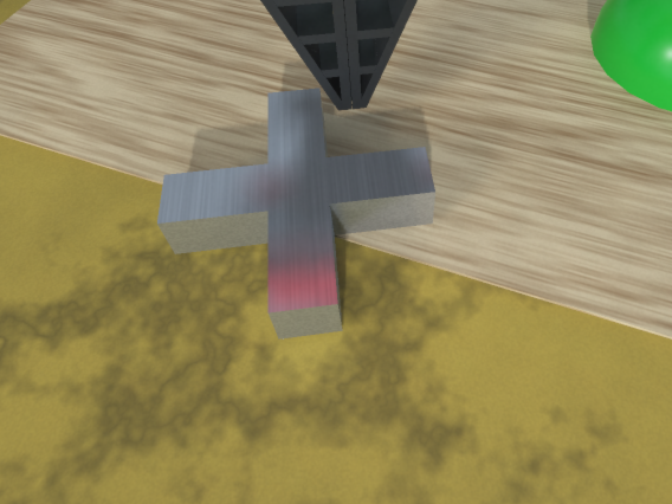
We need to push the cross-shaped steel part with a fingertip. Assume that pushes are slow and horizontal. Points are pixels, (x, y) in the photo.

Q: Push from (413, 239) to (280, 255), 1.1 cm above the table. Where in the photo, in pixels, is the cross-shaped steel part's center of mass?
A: (301, 199)

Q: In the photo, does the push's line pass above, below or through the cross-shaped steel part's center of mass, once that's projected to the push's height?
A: Below it

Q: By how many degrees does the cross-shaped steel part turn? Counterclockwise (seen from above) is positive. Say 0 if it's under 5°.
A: -24
